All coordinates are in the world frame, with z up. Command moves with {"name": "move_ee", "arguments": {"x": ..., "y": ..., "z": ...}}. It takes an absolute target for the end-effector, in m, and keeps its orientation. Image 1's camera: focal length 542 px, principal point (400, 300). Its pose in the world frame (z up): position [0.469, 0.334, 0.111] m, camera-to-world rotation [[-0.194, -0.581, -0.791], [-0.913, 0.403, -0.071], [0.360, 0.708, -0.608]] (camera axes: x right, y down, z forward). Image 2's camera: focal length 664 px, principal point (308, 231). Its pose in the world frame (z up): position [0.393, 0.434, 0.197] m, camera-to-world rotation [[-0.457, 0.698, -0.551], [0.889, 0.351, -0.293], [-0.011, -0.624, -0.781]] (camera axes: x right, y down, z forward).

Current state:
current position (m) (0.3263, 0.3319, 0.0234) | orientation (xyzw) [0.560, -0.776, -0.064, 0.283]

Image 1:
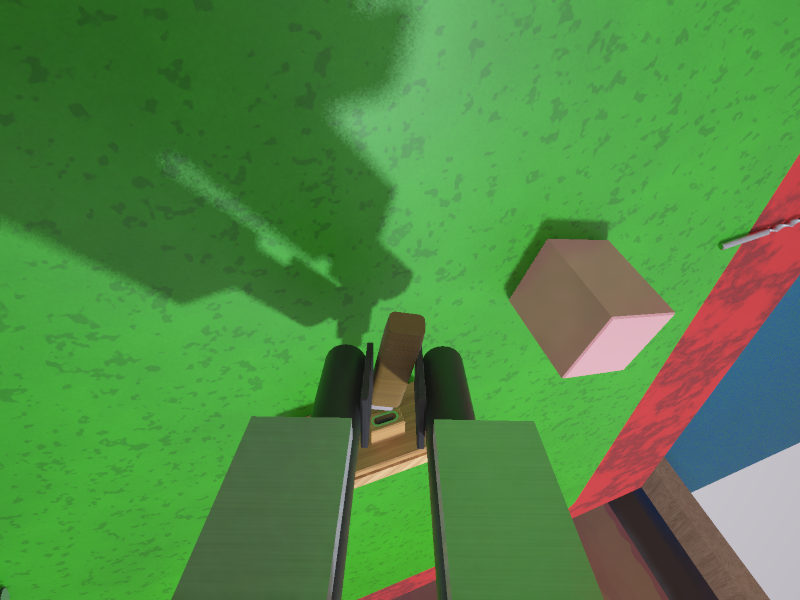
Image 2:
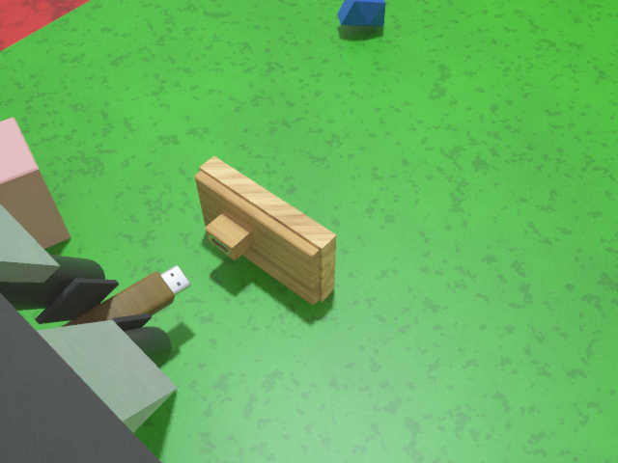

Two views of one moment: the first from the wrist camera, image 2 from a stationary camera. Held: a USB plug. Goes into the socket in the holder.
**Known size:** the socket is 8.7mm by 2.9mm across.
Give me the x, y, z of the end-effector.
(0.3263, 0.3319, 0.0234)
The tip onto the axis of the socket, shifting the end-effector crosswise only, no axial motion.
{"name": "move_ee", "arguments": {"x": 0.3256, "y": 0.3288, "z": 0.0186}}
